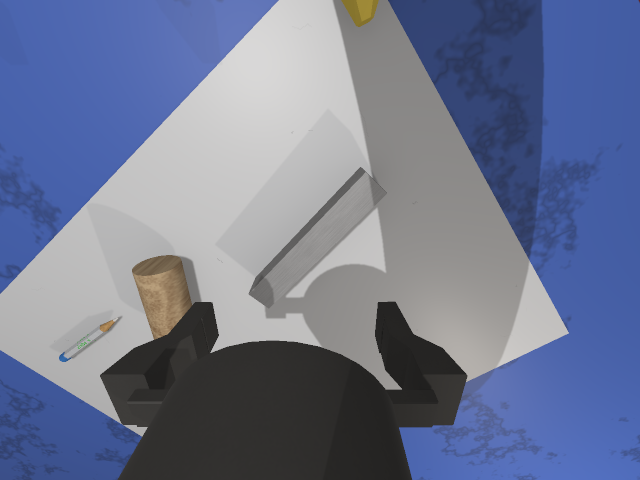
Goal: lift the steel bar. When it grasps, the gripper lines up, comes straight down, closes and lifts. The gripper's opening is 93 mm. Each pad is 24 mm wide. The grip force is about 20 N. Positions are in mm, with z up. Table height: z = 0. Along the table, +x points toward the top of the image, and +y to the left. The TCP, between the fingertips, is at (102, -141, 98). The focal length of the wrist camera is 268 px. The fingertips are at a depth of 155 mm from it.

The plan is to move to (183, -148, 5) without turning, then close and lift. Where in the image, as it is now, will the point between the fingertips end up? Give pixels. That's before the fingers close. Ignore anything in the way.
(312, 157)

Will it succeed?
No.

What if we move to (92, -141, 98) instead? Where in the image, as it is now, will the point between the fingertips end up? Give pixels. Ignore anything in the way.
(296, 332)

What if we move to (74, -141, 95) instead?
(297, 350)
